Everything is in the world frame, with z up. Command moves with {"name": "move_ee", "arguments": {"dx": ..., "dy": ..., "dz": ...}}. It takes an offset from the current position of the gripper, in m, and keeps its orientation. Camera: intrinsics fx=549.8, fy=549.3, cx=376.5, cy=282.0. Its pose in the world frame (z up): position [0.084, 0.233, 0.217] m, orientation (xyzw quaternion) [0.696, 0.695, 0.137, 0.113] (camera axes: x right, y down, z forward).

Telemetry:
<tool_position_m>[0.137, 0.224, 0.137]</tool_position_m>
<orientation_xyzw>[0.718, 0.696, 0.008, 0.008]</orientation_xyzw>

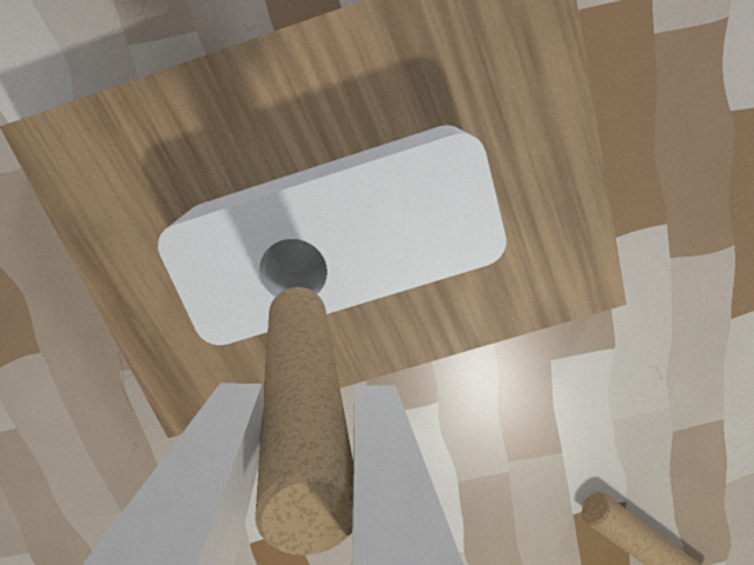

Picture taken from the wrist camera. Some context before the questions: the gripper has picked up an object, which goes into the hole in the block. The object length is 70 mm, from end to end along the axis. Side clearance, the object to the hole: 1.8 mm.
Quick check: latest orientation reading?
[0.718, 0.696, 0.008, 0.008]

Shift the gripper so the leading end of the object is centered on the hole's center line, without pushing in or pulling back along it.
{"name": "move_ee", "arguments": {"dx": -0.007, "dy": -0.002, "dz": 0.000}}
